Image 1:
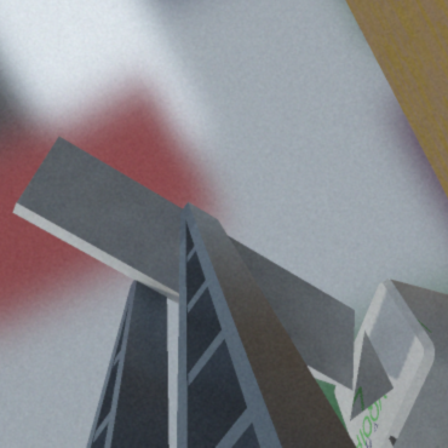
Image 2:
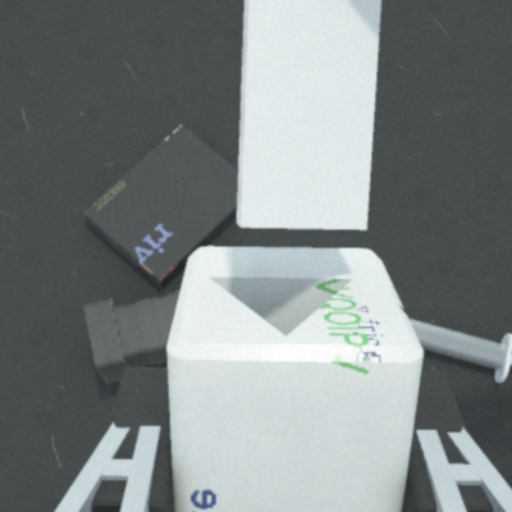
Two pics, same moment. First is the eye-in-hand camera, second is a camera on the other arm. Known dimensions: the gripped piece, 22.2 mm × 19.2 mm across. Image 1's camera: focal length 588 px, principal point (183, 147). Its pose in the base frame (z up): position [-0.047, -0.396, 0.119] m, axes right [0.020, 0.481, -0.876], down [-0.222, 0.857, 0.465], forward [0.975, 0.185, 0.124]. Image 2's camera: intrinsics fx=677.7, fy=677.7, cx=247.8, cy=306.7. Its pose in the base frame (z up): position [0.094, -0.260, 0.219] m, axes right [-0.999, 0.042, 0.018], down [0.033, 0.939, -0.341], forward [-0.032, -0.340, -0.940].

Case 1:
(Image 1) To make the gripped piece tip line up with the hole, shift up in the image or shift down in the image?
Down

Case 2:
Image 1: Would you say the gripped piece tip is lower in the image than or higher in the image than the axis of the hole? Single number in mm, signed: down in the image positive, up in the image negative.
-3

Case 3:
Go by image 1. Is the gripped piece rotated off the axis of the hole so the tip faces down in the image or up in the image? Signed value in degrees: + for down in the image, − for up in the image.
13

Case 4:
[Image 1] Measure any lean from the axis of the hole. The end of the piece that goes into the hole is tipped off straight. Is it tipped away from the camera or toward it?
away

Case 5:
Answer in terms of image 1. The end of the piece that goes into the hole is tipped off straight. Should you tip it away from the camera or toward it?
toward

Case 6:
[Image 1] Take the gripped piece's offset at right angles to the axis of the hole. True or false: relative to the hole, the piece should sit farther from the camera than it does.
True

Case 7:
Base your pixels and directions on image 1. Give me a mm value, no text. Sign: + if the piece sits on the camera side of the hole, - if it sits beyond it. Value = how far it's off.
2

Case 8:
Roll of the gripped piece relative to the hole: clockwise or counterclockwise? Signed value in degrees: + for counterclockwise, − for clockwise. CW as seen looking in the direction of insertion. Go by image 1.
-28

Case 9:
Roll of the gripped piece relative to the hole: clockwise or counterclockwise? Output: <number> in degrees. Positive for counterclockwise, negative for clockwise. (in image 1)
-28
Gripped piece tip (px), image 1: (336, 357)
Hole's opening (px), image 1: (368, 379)
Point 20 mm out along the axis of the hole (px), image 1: (293, 359)
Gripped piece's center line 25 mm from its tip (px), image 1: (254, 310)
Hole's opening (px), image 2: (282, 295)
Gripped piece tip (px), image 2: (281, 226)
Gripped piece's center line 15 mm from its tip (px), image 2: (286, 122)
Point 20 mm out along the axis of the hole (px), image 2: (287, 163)
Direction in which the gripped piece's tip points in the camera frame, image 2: [-0.04, 0.99, 0.15]
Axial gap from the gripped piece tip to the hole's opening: 10 mm
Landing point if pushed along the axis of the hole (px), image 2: (279, 286)
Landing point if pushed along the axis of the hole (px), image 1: (373, 366)
